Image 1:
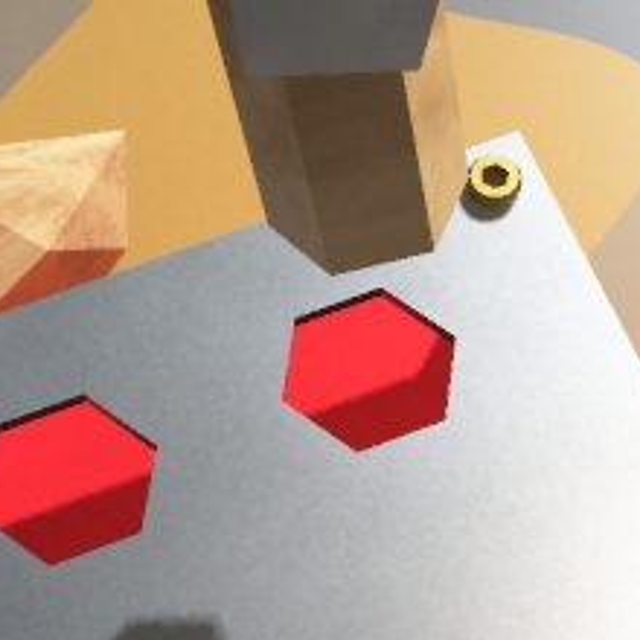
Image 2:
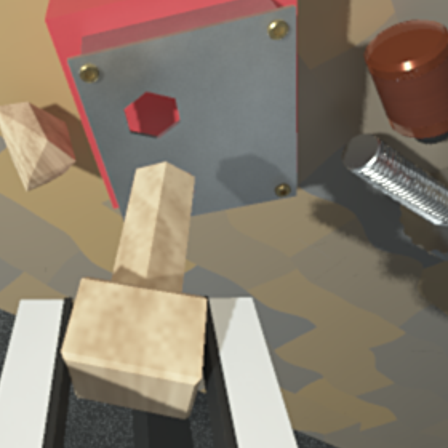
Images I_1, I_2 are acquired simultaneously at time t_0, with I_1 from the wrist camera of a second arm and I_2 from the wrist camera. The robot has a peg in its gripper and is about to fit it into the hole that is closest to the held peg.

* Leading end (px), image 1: (368, 200)
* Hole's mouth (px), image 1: (369, 368)
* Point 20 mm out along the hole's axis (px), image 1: (374, 265)
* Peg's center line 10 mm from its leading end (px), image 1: (350, 115)
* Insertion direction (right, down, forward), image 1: [0.01, 0.33, 0.94]
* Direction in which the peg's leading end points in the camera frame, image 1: [0.18, 0.51, 0.84]
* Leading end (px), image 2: (164, 183)
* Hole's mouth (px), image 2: (152, 116)
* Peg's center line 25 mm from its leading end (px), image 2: (151, 262)
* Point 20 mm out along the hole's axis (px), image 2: (158, 154)
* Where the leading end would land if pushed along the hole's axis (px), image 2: (154, 118)
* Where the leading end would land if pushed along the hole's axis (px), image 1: (360, 375)
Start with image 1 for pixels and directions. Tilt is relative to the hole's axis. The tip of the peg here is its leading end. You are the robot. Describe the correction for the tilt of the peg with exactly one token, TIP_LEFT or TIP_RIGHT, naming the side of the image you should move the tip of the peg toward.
TIP_LEFT
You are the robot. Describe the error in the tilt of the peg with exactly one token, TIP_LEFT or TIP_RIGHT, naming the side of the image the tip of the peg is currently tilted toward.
TIP_RIGHT
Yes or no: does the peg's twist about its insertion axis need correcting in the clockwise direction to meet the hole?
No
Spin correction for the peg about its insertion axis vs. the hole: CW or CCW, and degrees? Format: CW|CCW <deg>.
CCW 13
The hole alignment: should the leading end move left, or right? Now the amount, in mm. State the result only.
0.9 mm right
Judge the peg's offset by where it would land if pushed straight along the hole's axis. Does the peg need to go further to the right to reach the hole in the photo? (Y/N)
Y
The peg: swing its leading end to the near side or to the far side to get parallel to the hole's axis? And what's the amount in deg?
11° to the far side
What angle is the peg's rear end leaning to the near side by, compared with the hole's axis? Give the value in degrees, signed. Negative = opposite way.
-11
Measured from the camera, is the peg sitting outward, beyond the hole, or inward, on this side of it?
Inward
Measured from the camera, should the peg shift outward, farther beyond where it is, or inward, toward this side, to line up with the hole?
Outward
